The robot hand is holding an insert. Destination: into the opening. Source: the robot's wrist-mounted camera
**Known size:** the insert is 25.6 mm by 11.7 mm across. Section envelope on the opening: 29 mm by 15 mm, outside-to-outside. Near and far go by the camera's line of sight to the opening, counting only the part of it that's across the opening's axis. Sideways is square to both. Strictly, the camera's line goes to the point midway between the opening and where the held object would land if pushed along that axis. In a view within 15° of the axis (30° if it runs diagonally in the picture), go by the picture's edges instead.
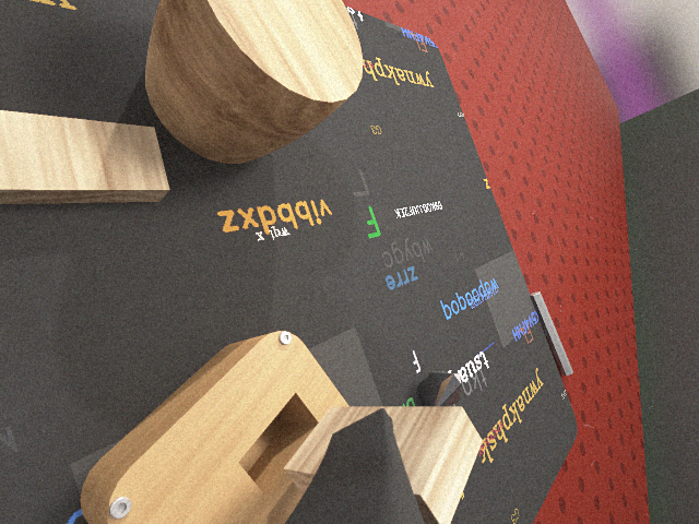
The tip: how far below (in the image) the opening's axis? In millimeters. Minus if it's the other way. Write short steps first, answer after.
Tip at (318, 448), opening at (282, 441)
Gap along the axis ≈ 7.7 mm
Pushed straight in, it lands at (304, 447)
Its miss has a component of 4.4 px toward the bottom of the picture
Scale that way ≈ 3.27 px/mm
Offset = 4.4 / 3.27 = 1.3 mm
Answer: 1.3
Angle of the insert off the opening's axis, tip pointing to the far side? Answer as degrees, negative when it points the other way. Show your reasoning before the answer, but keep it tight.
If it were straight, the insert would be seen about 38° from end-on
It's seen about 38° from end-on
Its back end leans 38 - 38 = 0°
Answer: 0
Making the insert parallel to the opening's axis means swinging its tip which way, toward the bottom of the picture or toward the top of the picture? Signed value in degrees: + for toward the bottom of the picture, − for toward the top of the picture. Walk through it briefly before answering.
Tip at (318, 448)
50 mm back along its center line: (444, 463)
If it were straight, that would be at (444, 459)
The difference has a component of 3.9 px toward the bottom of the picture
At about 4.56 px/mm, that's 3.9 / 4.56 = 0.9 mm
Its back end leans asin(0.9 / 50) = 1° that way, so its tip points toward the top of the picture
Answer: 1
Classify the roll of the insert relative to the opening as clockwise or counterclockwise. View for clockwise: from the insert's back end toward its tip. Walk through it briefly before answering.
Across its tip, its midline runs from (293, 482) to (339, 419)
Matched to the opening, that would run from (294, 483) to (339, 418)
So it's rolled about 2° clockwise
Answer: Clockwise
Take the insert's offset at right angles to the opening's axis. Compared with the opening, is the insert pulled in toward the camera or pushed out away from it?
Pushed out
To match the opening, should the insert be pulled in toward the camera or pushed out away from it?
Pulled in
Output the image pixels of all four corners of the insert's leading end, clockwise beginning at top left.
(331, 406), (348, 431), (303, 496), (283, 468)
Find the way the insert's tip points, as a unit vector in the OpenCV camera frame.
[-0.67, 0.25, 0.70]
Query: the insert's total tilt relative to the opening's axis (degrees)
1
